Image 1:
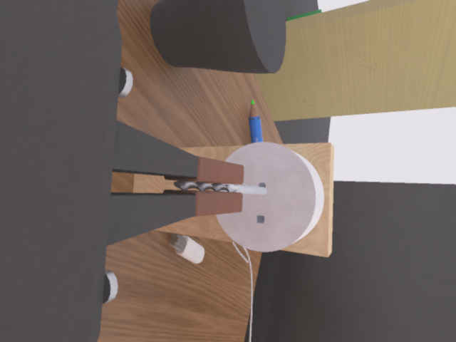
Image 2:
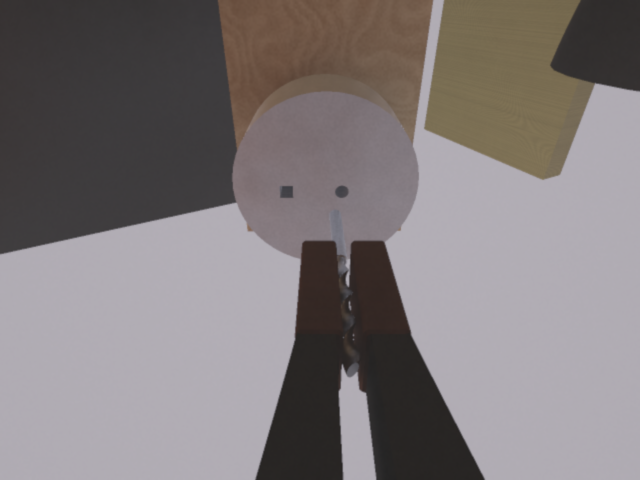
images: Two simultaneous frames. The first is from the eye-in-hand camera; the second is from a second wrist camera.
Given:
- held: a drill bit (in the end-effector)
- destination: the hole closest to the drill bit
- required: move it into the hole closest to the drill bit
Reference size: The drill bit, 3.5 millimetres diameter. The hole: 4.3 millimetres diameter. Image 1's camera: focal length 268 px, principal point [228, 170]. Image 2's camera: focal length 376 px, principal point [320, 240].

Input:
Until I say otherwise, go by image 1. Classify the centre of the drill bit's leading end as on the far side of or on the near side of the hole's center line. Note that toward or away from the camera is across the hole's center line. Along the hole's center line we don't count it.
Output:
near side
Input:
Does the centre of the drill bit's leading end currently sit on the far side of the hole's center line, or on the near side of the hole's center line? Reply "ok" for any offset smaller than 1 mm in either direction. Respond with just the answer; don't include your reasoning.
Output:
near side
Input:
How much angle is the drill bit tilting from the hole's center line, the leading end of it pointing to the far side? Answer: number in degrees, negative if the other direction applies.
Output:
-6
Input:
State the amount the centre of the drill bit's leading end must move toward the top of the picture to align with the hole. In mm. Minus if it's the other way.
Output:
2.2
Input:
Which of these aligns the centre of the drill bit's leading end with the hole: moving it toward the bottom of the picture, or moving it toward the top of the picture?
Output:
up
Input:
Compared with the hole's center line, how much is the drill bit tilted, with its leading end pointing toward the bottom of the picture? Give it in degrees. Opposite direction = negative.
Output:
0
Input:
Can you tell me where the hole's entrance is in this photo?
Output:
[261, 186]
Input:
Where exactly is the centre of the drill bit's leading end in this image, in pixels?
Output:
[264, 190]
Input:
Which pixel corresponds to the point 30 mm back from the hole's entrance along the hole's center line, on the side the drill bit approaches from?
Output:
[236, 184]
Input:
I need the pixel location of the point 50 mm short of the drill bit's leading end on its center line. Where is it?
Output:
[197, 186]
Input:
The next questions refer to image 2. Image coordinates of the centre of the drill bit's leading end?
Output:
[335, 214]
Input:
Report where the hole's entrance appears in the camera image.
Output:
[341, 191]
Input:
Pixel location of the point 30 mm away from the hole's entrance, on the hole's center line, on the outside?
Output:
[348, 247]
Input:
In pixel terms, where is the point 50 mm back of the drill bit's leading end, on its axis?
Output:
[348, 329]
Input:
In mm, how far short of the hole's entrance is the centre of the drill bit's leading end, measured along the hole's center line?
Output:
7.1 mm
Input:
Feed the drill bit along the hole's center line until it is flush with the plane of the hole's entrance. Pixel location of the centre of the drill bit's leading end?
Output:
[334, 203]
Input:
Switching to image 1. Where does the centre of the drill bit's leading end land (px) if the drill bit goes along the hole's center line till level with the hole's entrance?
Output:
[268, 191]
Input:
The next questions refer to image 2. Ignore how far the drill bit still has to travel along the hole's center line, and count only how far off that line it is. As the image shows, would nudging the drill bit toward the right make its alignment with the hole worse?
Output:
No
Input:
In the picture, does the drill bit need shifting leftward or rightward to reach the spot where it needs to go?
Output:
It needs shifting rightward.
